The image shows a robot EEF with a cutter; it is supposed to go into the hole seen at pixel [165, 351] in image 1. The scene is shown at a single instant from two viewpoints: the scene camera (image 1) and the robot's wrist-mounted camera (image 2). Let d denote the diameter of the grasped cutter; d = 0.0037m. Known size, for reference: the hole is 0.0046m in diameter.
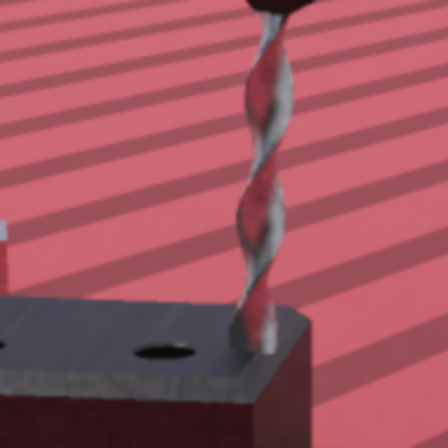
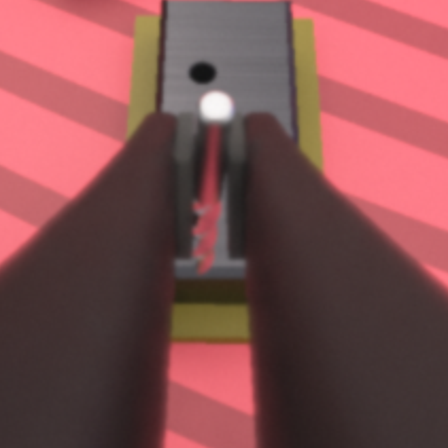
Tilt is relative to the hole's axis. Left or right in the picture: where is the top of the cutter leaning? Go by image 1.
Right
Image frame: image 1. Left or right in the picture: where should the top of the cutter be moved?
Left
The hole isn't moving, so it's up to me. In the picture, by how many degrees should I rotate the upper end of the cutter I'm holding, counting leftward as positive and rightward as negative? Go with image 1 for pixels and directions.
4.0°
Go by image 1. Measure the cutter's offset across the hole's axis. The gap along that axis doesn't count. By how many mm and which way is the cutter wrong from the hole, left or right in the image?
6.4 mm right
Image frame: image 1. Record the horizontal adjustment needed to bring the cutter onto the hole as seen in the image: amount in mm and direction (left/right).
6.4 mm left
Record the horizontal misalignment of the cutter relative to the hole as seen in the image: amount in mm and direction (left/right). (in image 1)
6.4 mm right
